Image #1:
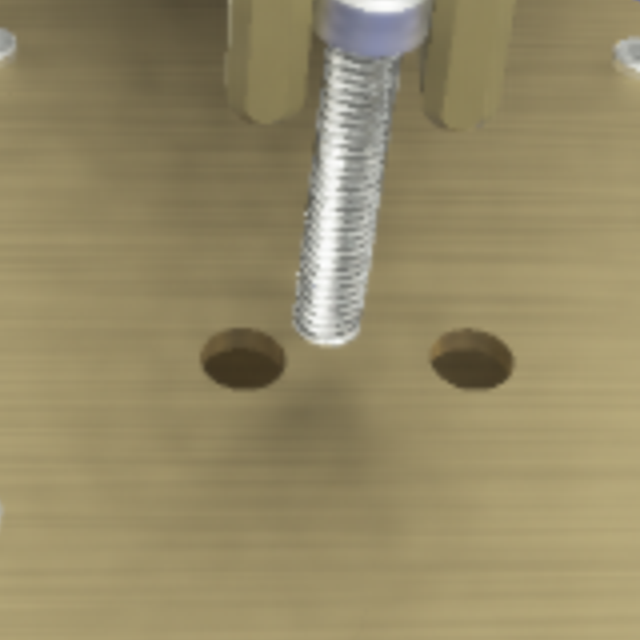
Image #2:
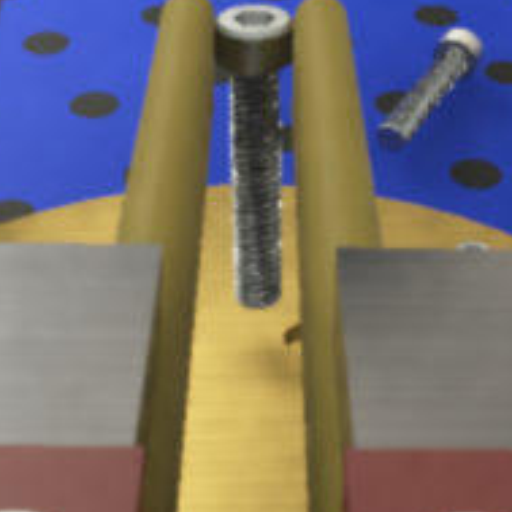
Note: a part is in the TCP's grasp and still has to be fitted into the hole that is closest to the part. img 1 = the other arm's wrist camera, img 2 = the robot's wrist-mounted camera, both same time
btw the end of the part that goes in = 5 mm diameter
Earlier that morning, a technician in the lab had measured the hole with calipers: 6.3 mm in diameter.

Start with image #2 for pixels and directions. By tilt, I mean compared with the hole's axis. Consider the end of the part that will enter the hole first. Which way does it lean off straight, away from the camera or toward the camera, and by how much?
Away from the camera, 2°
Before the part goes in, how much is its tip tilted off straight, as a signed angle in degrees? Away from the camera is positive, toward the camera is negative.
+2°
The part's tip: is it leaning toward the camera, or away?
away
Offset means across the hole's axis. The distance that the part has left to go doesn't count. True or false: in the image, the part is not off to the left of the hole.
False
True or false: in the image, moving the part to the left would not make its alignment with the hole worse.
False
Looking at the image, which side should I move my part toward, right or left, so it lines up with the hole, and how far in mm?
Right, 6 mm
